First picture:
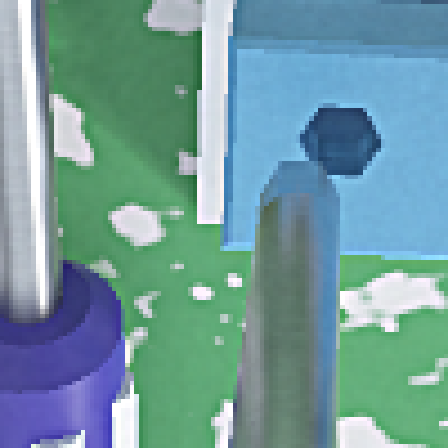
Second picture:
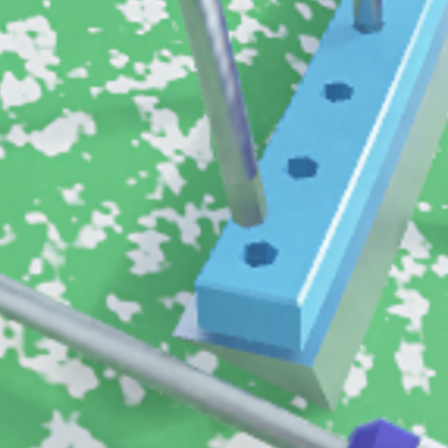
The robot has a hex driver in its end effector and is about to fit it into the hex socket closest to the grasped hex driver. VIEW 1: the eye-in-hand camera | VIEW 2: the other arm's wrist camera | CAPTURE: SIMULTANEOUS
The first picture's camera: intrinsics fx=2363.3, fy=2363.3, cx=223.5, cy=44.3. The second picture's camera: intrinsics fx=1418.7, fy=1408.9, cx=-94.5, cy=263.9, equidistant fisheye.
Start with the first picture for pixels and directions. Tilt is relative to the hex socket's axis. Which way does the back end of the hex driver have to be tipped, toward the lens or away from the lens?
Away from the lens
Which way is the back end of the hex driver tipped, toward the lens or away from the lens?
Toward the lens
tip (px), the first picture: (300, 194)
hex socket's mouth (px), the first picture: (340, 141)
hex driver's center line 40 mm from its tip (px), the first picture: (288, 375)
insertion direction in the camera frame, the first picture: [0.06, -0.35, 0.94]
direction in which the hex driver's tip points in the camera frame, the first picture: [0.05, -0.22, 0.97]
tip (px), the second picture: (250, 218)
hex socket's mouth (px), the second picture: (258, 254)
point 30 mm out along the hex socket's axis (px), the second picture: (249, 117)
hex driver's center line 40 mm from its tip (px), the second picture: (203, 17)
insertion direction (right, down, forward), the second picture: [0.21, 0.73, 0.65]
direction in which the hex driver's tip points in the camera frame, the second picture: [0.32, 0.75, 0.58]
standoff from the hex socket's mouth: 11 mm
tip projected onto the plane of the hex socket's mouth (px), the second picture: (253, 265)
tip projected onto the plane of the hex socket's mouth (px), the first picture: (303, 141)
